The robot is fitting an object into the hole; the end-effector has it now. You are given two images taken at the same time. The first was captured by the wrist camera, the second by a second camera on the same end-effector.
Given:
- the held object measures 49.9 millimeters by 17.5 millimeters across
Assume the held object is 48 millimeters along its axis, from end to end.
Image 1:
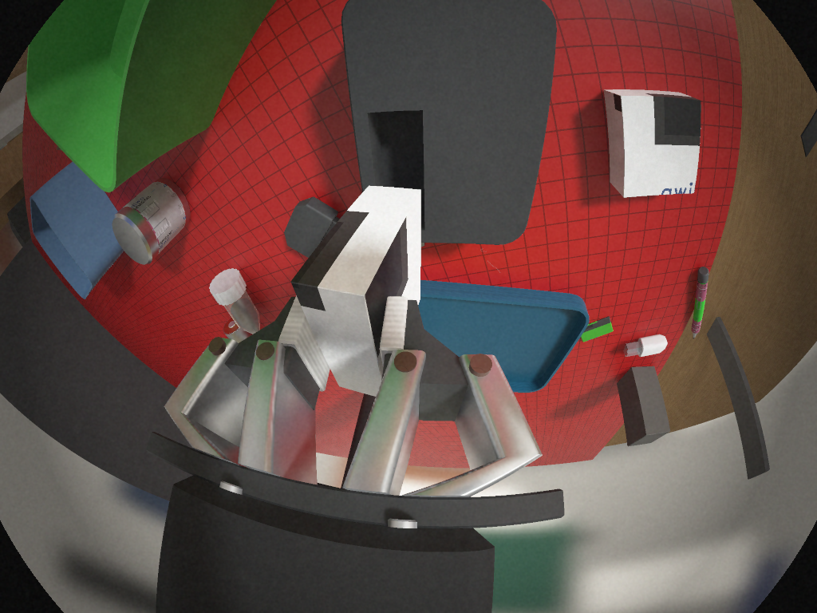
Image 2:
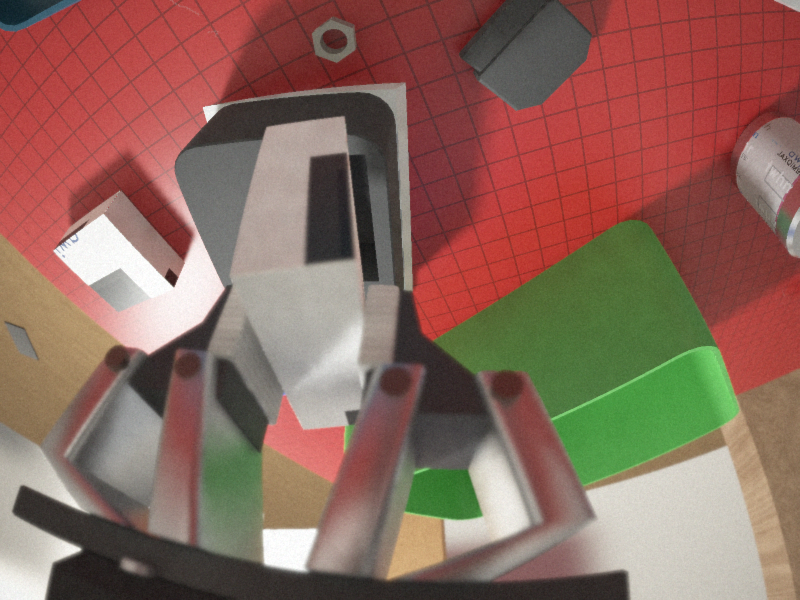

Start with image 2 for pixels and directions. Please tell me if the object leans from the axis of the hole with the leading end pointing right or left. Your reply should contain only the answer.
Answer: left

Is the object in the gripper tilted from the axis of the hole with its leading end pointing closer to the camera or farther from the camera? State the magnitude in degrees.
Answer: 4° farther

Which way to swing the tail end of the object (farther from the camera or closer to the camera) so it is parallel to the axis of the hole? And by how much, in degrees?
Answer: 4° farther

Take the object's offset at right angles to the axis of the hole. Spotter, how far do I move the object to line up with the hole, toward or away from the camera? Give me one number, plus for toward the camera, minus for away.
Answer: -19.5 mm
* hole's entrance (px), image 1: [399, 175]
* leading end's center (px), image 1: [397, 248]
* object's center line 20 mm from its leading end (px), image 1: [380, 284]
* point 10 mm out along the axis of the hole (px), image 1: [396, 186]
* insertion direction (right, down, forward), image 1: [0.06, -0.75, 0.66]
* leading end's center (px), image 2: [320, 209]
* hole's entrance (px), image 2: [343, 225]
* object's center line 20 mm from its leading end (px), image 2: [319, 262]
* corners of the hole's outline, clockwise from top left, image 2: [300, 157], [365, 154], [379, 281], [327, 280]
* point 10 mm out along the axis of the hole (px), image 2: [338, 246]
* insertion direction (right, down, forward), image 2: [0.06, -0.75, 0.66]
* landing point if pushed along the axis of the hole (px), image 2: [334, 169]
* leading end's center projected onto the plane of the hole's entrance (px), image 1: [402, 220]
